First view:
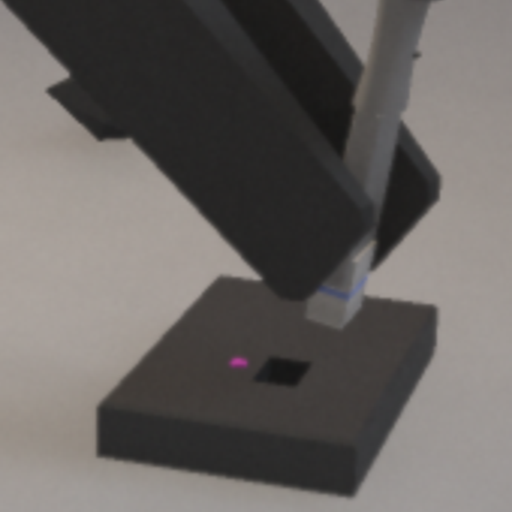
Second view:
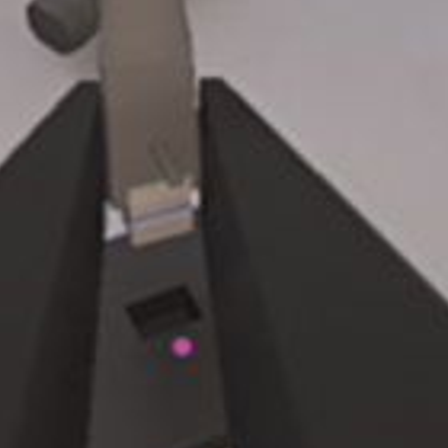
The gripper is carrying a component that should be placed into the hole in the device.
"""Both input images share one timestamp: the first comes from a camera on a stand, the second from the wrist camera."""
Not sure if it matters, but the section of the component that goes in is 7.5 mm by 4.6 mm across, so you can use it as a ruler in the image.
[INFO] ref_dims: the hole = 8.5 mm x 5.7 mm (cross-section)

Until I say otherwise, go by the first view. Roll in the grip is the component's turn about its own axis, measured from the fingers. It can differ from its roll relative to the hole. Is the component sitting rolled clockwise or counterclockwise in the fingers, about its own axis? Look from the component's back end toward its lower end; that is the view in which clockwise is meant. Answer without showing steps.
Counterclockwise
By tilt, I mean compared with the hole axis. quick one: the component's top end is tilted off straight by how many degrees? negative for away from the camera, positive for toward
+4°
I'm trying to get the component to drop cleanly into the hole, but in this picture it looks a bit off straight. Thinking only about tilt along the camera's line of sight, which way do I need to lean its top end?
Away from the camera
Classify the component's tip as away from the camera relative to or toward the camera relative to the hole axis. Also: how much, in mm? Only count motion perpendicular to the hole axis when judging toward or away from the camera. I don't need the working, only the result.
Toward, 3.5 mm
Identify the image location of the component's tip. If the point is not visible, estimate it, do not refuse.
[332, 313]
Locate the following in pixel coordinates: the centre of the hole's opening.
[282, 371]
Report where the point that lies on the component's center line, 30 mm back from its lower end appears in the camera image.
[386, 81]
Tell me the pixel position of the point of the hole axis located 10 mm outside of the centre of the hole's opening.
[286, 295]
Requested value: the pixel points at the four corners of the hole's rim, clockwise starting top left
[269, 356], [313, 362], [295, 387], [250, 380]
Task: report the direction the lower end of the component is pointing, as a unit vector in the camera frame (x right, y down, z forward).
[-0.21, 0.90, 0.39]
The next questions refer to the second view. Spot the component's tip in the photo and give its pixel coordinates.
[156, 225]
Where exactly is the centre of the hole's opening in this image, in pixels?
[163, 312]
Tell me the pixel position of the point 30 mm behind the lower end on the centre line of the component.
[143, 25]
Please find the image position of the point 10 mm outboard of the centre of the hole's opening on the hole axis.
[162, 268]
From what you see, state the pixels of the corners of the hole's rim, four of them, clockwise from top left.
[123, 306], [185, 282], [204, 317], [141, 342]
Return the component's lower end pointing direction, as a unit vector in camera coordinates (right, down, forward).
[0.04, 0.75, 0.66]
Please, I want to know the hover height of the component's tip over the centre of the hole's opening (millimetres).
9.4 mm
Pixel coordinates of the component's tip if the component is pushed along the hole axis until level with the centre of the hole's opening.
[158, 267]
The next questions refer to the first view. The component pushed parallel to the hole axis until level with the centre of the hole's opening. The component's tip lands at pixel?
[328, 385]
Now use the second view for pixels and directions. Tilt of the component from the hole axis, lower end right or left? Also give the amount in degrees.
Right, 1°
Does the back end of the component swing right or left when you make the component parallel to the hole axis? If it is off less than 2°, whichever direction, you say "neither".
neither
